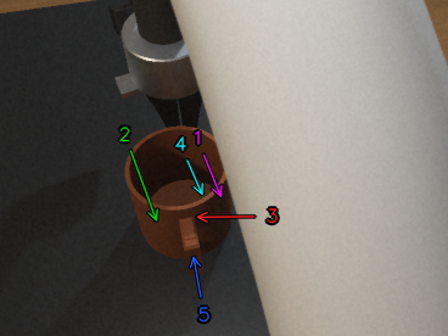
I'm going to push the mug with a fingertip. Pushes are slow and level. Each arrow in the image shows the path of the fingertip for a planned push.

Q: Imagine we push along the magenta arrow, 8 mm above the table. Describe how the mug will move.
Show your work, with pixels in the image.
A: The push goes from (203, 154) to (220, 196).
In the image, it goes mostly down.
The center of mass is at (183, 202). Projected to the push's height, it's at (186, 217).
The push's line passes right of the center of mass.
Pushing down, right of the center of mass, turns it clockwise.
Answer: It slides, and turns clockwise by about 25° (seen from above).
